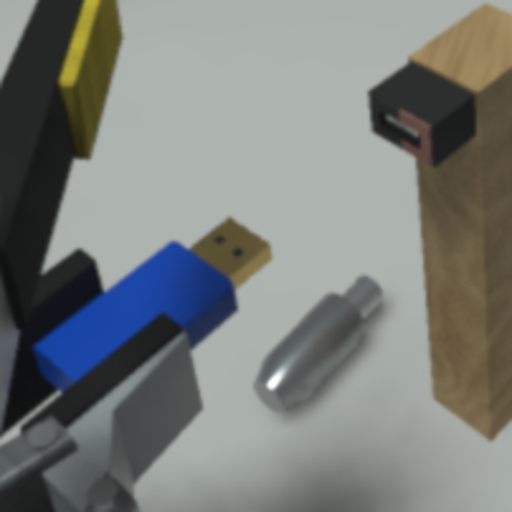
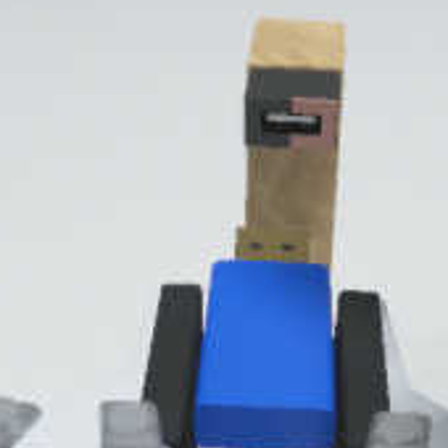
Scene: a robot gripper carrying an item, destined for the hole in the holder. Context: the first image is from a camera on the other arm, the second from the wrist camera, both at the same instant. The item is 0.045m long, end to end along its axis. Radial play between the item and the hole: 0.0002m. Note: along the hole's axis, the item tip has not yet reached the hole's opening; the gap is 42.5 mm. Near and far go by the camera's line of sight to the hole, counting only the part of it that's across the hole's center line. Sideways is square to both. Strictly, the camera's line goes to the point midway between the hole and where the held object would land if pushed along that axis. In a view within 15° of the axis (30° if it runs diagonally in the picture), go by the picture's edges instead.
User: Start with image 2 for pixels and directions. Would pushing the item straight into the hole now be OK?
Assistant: Not yet. Swing the item's tail end 2.7° left, pivoting on its tip. Shift the item 0.7 mm right. Then slide it straight in.
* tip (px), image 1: (251,237)
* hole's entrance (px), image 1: (399,130)
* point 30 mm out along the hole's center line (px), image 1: (299,204)
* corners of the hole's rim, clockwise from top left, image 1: (378,110), (419,133), (421,150), (380,127)
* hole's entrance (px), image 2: (290,124)
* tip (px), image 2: (272,238)
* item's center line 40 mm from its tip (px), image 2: (265,405)
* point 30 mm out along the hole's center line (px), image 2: (281,199)
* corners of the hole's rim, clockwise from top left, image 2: (260,111), (321,115), (320,136), (260,133)
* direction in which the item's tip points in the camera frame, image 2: [0.03, -0.67, 0.75]
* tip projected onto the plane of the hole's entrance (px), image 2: (287,124)
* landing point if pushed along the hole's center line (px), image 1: (397,129)
